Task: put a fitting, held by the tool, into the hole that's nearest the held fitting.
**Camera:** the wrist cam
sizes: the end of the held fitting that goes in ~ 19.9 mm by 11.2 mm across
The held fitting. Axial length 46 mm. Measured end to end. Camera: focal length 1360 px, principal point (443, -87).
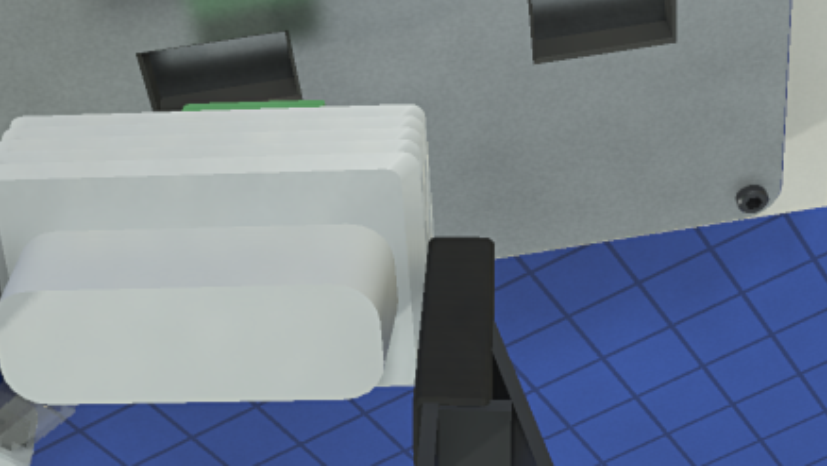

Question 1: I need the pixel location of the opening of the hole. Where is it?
(221, 77)
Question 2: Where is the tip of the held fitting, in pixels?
(260, 134)
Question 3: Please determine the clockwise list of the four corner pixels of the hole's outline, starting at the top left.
(140, 56), (284, 34), (298, 97), (159, 119)
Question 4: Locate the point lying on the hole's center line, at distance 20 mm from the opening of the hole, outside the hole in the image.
(217, 171)
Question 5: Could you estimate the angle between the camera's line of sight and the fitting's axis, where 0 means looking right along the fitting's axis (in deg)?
32 degrees
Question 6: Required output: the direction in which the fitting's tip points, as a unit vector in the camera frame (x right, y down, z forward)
[0.05, -0.35, 0.93]
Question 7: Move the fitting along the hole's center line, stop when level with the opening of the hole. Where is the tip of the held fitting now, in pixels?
(259, 79)
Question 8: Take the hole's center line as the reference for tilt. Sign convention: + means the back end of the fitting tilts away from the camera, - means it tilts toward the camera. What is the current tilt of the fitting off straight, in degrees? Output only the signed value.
-12
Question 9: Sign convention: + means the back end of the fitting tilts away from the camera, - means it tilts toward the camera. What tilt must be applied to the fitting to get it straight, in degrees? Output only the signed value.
+12
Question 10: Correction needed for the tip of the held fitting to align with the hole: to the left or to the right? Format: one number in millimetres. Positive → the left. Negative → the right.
+6
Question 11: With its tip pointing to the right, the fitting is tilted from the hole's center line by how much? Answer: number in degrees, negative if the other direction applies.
+10
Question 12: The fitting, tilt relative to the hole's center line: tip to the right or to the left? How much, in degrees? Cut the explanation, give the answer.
right, 10 degrees
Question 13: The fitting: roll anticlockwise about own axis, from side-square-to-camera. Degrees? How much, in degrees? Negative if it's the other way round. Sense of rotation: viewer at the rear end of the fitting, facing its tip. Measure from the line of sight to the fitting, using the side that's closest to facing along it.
+23
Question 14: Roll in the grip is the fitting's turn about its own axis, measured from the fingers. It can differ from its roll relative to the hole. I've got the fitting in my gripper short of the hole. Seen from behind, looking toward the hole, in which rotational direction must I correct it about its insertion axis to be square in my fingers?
Clockwise
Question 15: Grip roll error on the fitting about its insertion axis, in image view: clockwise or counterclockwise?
counterclockwise
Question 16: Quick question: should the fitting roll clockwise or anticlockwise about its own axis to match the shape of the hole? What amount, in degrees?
anticlockwise, 3 degrees
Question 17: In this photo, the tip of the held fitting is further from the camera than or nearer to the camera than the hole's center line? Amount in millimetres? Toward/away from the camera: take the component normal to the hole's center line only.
0 mm
